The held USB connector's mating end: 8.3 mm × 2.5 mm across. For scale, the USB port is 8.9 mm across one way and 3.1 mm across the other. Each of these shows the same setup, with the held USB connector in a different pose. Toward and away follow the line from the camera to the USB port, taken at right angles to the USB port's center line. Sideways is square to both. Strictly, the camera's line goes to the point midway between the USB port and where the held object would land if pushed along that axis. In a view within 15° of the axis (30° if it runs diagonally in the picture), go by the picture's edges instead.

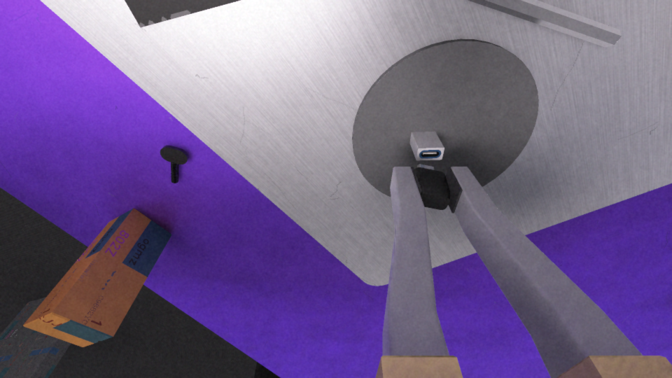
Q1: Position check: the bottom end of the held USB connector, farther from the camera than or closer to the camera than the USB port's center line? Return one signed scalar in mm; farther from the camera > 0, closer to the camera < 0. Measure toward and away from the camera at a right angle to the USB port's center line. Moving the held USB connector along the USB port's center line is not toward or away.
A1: 1
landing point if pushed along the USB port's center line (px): (422, 159)
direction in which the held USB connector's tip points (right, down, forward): [0.11, -0.64, 0.76]

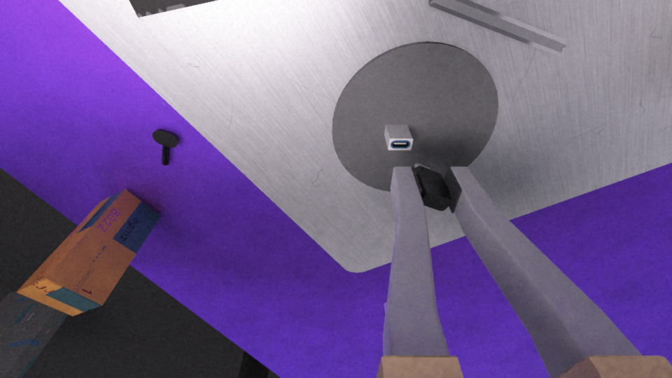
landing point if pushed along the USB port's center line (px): (412, 143)
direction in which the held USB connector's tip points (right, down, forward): [0.00, -0.64, 0.76]

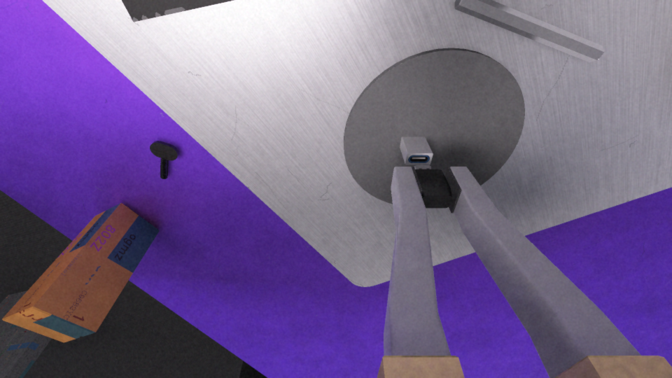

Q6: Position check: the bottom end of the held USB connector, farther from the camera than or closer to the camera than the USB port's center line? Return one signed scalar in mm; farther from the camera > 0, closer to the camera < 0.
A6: 0
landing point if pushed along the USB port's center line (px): (418, 159)
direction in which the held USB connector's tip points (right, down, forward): [0.00, -0.64, 0.76]

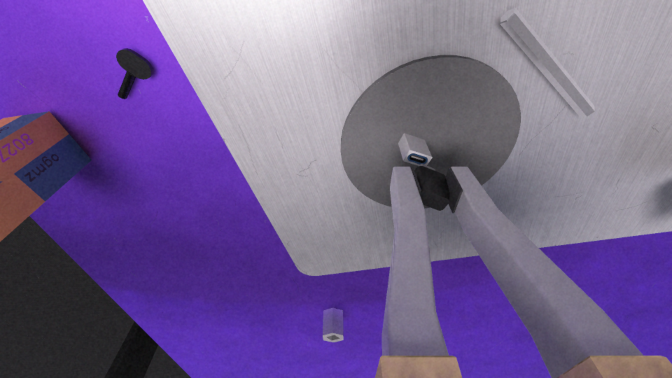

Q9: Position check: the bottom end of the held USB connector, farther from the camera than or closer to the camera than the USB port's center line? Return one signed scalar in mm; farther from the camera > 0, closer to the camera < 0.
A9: 2
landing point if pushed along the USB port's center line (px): (424, 160)
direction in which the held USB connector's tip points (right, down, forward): [0.16, -0.61, 0.78]

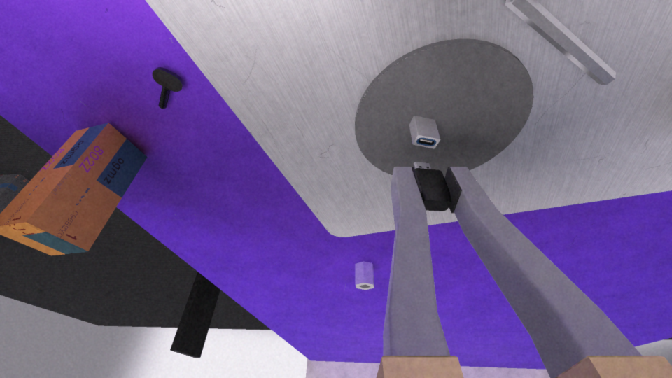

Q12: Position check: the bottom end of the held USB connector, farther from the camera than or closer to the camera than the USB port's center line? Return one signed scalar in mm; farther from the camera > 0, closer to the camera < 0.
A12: -6
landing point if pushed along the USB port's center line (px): (416, 136)
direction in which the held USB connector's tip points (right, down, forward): [-0.04, -0.76, 0.64]

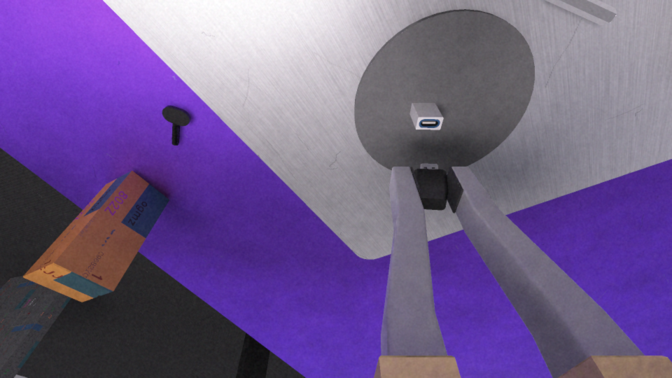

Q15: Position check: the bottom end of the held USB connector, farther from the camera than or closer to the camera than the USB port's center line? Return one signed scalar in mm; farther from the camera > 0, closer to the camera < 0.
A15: 8
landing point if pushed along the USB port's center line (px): (419, 141)
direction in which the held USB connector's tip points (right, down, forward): [0.20, -0.71, 0.67]
